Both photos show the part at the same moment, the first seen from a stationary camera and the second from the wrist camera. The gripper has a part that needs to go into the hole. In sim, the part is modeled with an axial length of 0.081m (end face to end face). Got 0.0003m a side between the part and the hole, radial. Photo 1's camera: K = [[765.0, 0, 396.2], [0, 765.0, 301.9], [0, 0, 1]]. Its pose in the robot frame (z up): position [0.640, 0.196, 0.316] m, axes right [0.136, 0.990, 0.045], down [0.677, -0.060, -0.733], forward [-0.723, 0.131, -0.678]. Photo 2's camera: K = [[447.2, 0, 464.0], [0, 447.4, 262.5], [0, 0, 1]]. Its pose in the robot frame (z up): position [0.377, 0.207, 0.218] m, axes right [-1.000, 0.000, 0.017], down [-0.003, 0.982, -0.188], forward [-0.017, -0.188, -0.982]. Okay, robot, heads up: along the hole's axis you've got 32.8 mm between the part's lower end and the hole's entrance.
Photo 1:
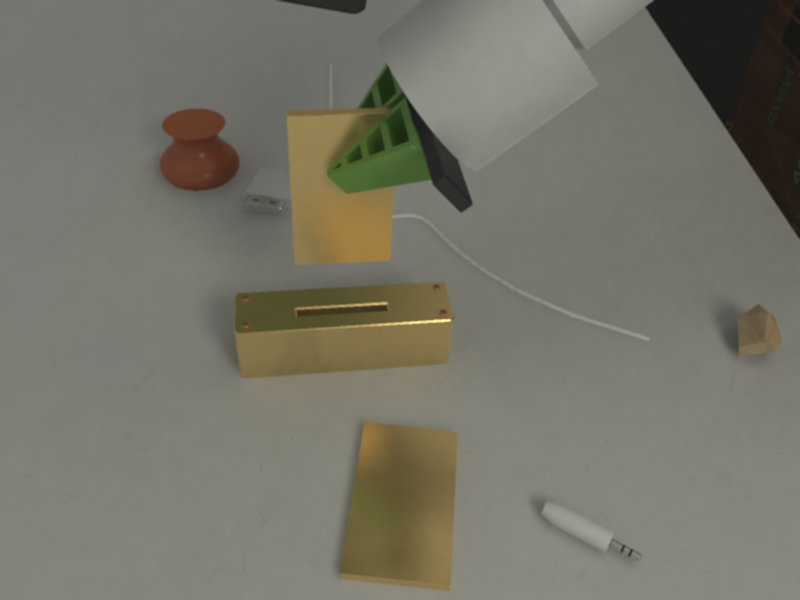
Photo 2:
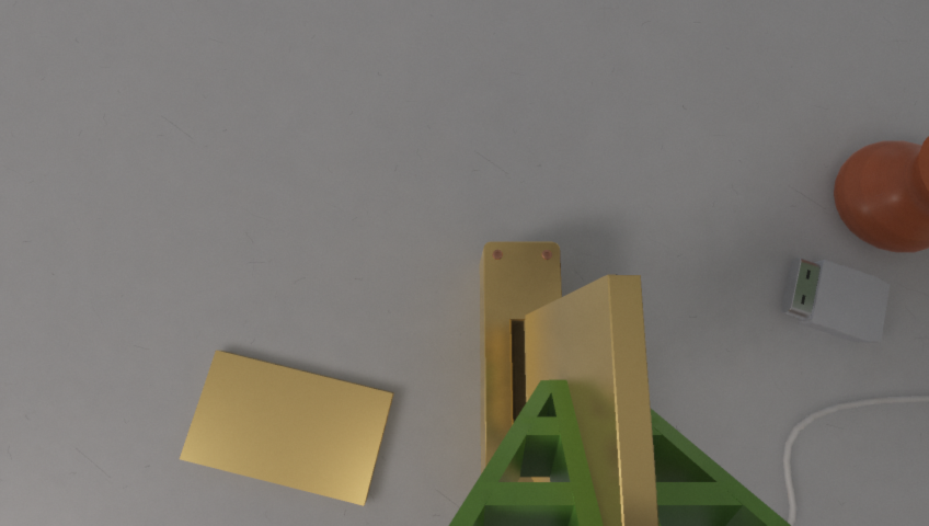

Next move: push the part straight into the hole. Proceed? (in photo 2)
Yes. It's lined up and straight, so slide it straight in.
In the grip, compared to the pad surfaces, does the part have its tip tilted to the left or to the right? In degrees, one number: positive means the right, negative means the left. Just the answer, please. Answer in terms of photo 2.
0
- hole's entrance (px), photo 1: (342, 309)
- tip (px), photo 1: (342, 260)
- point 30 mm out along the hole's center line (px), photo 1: (342, 264)
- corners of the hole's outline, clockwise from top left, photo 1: (296, 308), (386, 303), (387, 309), (296, 315)
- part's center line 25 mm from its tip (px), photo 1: (342, 219)
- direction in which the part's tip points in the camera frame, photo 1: [-0.05, 0.73, 0.69]
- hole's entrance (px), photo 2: (519, 383)
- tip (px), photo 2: (534, 391)
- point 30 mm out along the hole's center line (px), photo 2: (532, 390)
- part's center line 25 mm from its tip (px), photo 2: (550, 401)
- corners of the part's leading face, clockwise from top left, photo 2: (525, 315), (539, 315), (544, 472), (529, 473)
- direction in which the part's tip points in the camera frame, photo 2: [-0.01, 0.18, 0.98]
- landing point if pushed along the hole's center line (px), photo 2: (519, 383)
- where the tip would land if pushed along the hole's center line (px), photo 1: (342, 309)
